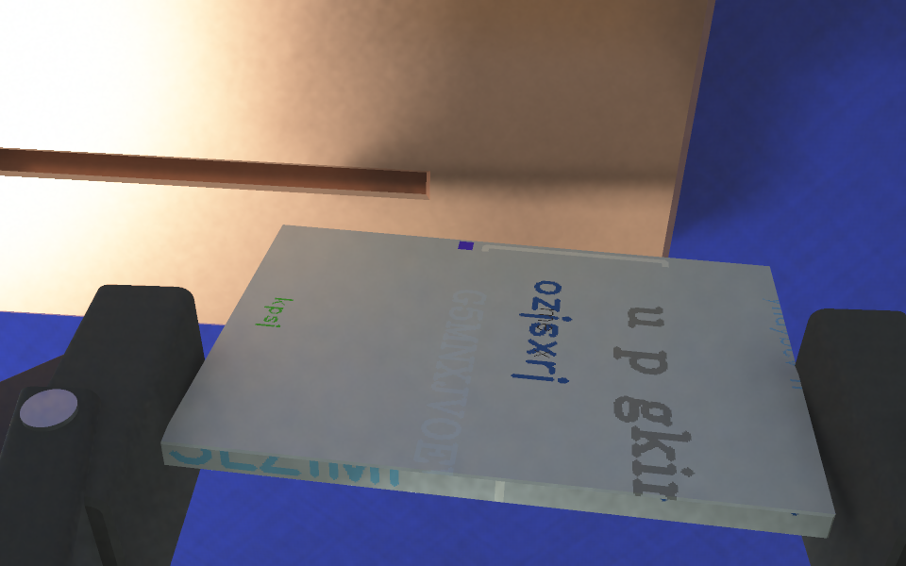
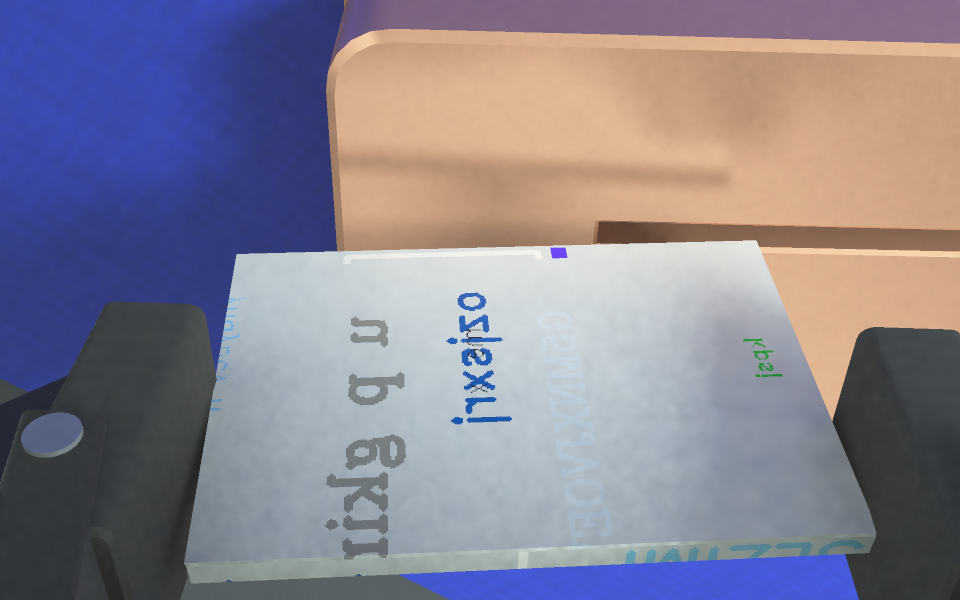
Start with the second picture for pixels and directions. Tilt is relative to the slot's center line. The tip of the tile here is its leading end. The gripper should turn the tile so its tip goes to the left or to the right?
So the tip goes to the right.

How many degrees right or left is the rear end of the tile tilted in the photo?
3° right.

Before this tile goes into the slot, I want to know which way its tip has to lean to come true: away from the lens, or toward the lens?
Away from the lens

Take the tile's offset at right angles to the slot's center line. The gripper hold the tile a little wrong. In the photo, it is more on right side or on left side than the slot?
Left side

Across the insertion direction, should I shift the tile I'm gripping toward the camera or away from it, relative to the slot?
I should shift it away from the camera.
